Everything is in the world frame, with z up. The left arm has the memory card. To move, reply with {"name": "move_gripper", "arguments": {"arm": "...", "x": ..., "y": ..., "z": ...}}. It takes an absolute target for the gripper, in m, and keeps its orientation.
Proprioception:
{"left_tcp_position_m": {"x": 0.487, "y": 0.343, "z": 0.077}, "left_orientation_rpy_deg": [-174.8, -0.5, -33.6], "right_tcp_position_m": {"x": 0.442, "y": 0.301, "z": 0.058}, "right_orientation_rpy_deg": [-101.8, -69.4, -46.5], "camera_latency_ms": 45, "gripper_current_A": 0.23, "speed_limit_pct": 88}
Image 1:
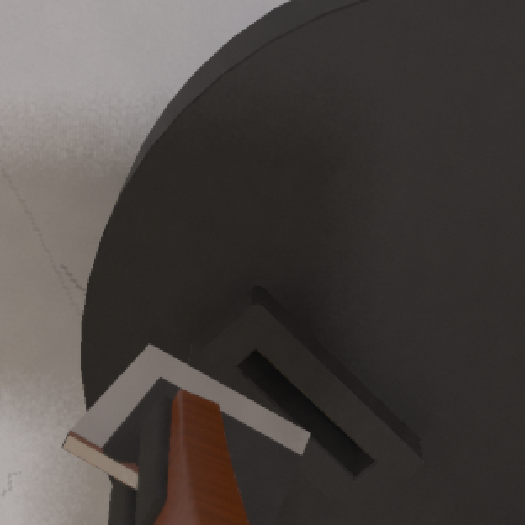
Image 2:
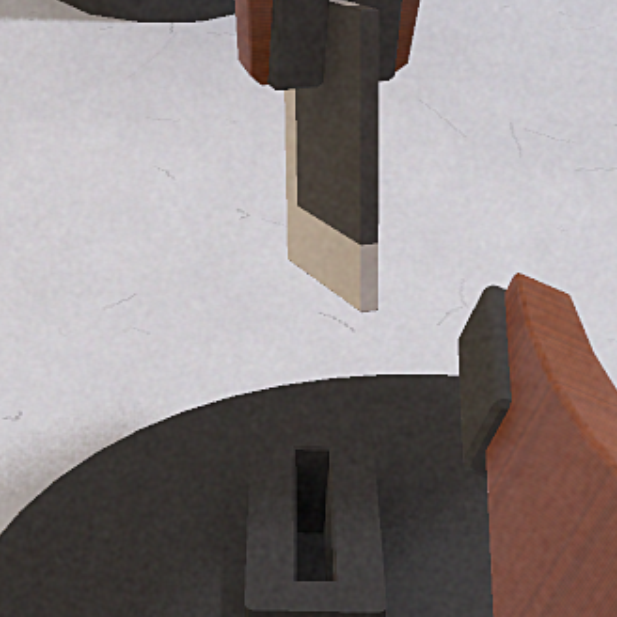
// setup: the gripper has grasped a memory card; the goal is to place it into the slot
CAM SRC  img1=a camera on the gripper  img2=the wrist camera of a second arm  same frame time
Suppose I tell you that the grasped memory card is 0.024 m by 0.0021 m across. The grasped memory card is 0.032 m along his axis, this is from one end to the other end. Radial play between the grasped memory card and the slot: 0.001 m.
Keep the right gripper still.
{"name": "move_gripper", "arguments": {"arm": "right", "x": 0.442, "y": 0.301, "z": 0.058}}
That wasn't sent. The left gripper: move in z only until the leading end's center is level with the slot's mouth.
{"name": "move_gripper", "arguments": {"arm": "left", "x": 0.487, "y": 0.343, "z": 0.057}}
